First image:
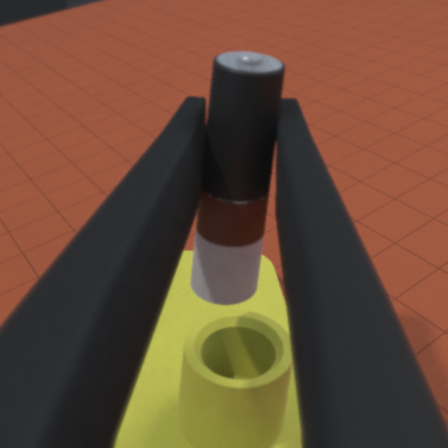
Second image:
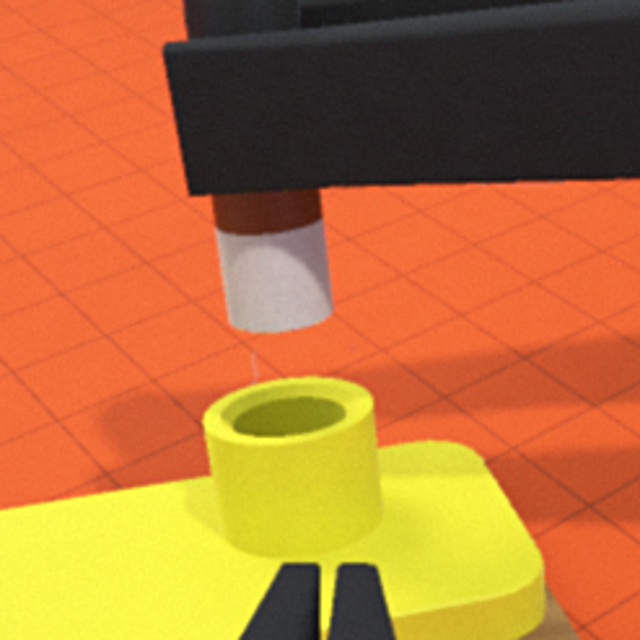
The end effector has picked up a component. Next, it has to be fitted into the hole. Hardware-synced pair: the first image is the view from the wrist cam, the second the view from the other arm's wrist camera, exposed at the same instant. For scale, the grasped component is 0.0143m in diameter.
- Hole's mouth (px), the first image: [239, 345]
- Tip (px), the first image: [224, 284]
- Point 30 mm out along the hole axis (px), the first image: [254, 223]
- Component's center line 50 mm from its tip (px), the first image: [249, 61]
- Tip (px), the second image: [281, 316]
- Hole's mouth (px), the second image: [288, 409]
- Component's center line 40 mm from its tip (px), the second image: [242, 13]
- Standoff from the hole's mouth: 15.7 mm
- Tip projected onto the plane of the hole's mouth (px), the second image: [295, 422]
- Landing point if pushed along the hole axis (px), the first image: [216, 348]

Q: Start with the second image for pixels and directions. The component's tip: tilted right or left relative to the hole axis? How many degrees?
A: 0 degrees

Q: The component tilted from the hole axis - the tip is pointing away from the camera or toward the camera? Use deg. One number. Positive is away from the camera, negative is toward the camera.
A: 0

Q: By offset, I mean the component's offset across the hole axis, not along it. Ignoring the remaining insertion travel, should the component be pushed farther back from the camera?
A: Yes.

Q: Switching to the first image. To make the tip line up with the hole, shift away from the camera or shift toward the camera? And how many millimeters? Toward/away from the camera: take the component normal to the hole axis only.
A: Away, 1.4 mm

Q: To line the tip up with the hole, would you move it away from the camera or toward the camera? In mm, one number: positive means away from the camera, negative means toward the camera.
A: 1.4

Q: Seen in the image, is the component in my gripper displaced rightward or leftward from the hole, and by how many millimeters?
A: Leftward, 4.9 mm

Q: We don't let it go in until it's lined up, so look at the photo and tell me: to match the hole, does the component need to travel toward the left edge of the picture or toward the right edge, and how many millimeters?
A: Toward the right edge, 4.9 mm
